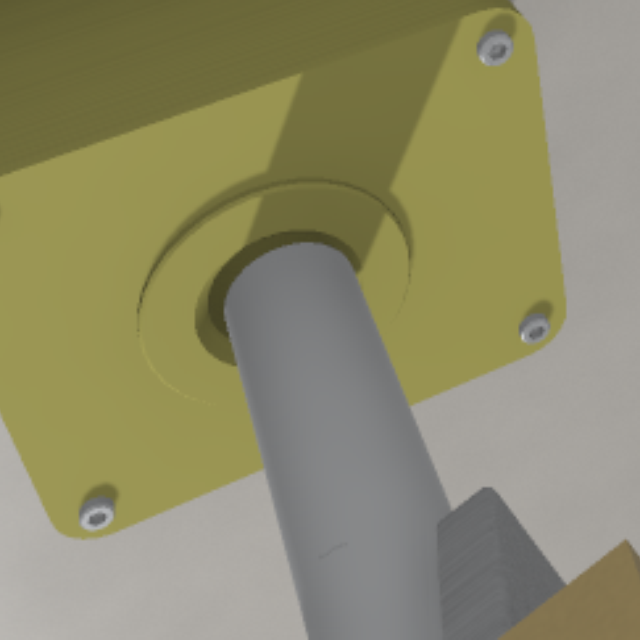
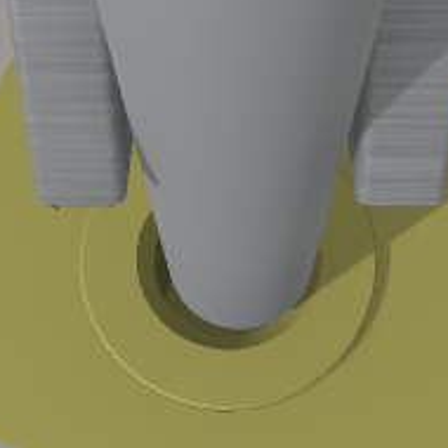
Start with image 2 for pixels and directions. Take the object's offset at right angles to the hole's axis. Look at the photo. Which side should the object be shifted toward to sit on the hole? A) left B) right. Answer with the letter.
A

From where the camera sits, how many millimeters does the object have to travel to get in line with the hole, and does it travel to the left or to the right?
1.3 mm, to the left
